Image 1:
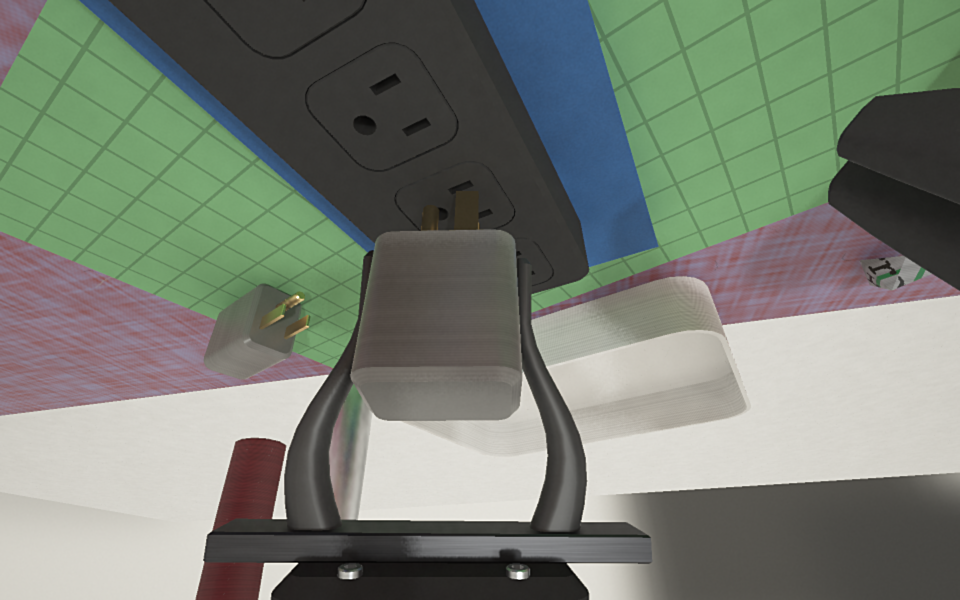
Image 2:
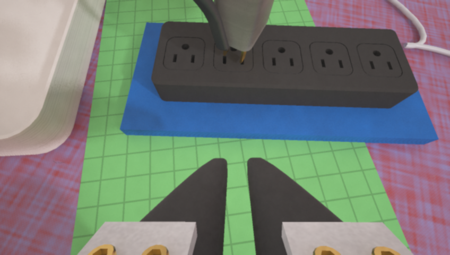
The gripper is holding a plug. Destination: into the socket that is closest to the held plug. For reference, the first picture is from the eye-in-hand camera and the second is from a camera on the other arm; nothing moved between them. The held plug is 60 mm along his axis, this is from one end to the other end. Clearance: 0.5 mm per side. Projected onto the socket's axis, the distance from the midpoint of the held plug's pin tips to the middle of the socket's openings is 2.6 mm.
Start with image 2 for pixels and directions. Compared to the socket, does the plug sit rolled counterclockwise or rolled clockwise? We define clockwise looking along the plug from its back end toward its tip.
clockwise
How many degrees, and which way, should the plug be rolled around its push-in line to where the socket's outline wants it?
25.3° counterclockwise.
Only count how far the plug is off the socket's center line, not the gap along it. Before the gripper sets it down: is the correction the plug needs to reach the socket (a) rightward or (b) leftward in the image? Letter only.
b
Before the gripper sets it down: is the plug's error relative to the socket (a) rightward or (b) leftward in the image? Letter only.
a
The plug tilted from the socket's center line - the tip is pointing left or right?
left
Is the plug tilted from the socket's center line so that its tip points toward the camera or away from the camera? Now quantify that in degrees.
0.3° toward
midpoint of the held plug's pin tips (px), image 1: (451, 209)
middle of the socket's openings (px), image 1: (456, 207)
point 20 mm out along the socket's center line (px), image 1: (455, 260)
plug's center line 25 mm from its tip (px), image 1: (447, 275)
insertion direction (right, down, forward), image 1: [-0.02, -0.84, 0.55]
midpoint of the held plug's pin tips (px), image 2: (237, 51)
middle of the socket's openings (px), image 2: (233, 54)
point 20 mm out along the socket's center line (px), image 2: (235, 31)
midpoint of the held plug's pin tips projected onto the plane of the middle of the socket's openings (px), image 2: (236, 54)
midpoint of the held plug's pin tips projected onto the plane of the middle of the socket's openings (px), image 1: (451, 202)
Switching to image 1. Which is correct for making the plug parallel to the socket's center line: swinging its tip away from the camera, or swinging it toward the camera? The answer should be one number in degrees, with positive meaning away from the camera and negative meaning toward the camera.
-2.5
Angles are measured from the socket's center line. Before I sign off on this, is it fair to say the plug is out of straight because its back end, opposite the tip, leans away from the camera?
No
